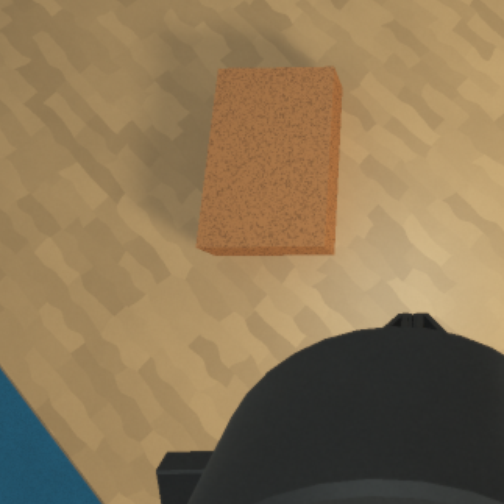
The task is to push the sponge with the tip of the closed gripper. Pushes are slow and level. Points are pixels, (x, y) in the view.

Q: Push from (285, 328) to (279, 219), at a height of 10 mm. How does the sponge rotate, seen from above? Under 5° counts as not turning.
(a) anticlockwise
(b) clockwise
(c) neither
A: c
